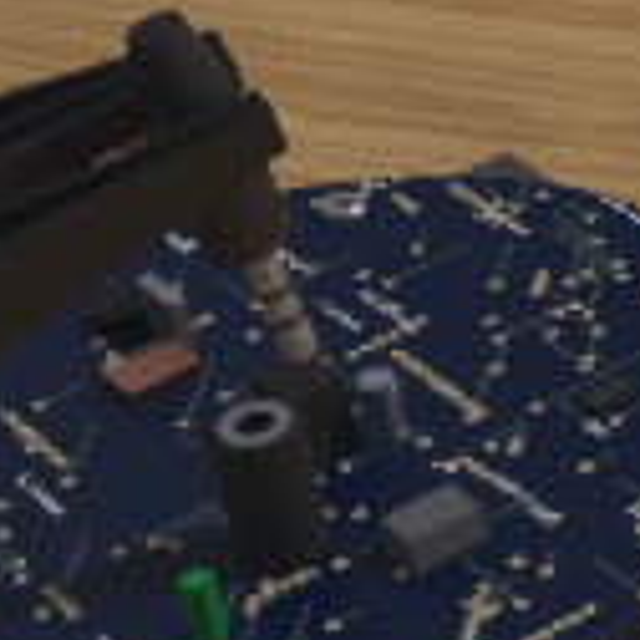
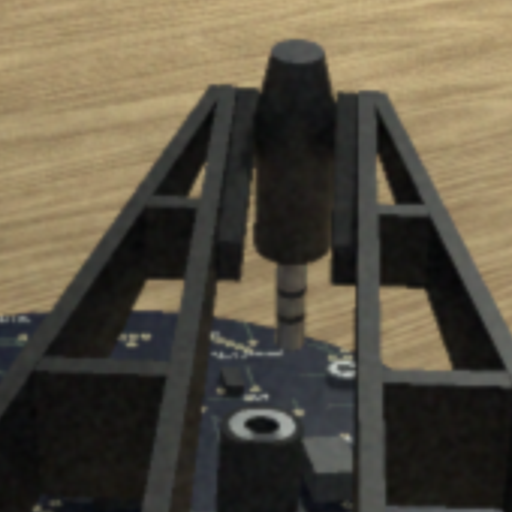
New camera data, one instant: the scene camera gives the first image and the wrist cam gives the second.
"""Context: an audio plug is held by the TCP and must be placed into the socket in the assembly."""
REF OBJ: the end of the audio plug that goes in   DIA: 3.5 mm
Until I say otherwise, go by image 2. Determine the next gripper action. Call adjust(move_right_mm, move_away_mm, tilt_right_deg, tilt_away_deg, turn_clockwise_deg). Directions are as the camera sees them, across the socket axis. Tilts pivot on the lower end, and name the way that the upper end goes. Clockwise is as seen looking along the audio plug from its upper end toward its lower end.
adjust(-2.5, -5.7, 2, 10, 0)
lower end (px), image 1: x=303, y=354
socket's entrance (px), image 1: x=254, y=423
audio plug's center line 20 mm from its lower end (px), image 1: x=227, y=189
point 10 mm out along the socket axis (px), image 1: x=234, y=339
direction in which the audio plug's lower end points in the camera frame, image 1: [0.28, 0.77, 0.57]
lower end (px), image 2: x=289, y=345
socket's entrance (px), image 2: x=262, y=425
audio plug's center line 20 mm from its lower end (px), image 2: x=293, y=198
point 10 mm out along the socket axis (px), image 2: x=267, y=346
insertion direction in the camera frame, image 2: [-0.08, 0.95, 0.31]
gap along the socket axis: 7.5 mm
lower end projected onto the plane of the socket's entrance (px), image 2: x=285, y=402
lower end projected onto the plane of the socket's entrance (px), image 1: x=317, y=417
